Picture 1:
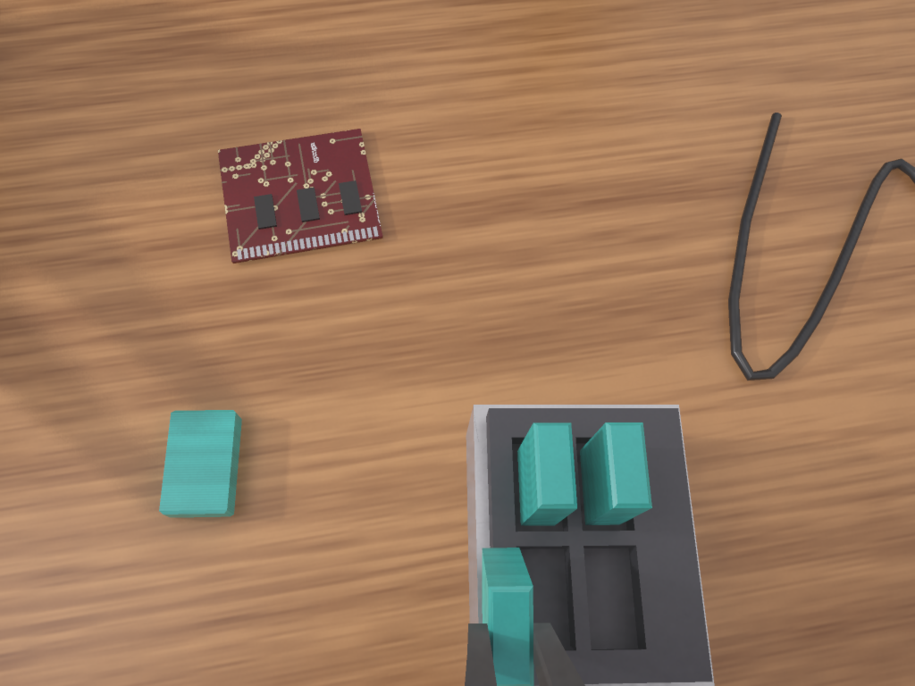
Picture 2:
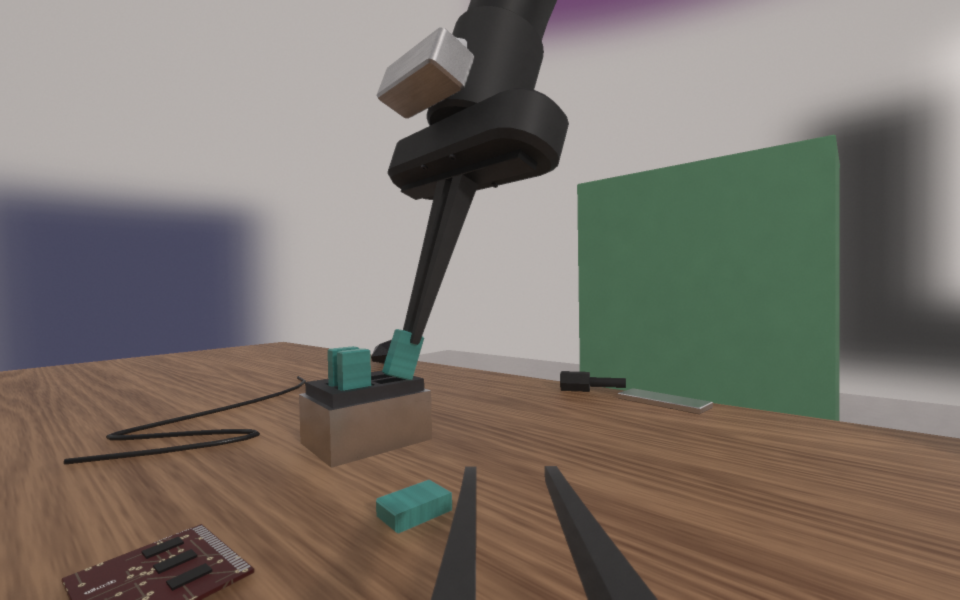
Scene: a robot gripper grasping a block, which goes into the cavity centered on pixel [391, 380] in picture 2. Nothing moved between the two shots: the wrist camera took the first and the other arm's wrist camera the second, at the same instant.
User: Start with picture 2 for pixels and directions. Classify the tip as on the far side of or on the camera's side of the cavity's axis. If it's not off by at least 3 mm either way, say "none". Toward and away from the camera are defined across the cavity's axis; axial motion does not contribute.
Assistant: Camera's side
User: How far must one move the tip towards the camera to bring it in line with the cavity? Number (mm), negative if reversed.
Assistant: -10.1
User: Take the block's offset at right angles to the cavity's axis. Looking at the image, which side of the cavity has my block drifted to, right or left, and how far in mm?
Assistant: Right, 3.4 mm
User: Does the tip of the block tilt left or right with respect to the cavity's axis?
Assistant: Left
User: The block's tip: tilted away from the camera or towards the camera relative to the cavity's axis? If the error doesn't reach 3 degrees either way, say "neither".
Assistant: Towards
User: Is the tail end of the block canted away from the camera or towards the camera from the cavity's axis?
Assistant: Away
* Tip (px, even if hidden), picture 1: (500, 588)
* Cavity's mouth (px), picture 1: (545, 597)
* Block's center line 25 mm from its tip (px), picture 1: (509, 629)
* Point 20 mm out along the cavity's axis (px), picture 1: (561, 593)
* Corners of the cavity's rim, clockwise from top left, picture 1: (516, 546), (569, 545), (576, 650), (520, 651)
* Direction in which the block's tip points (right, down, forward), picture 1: [-0.01, 0.03, 1.00]
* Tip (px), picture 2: (396, 376)
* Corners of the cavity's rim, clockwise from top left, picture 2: (371, 381), (401, 376), (411, 378), (380, 384)
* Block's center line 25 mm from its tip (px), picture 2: (408, 339)
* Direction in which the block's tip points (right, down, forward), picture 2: [-0.26, 0.95, -0.16]
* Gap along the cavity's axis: 3.9 mm
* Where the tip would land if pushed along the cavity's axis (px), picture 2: (397, 382)
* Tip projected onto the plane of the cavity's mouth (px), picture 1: (498, 589)
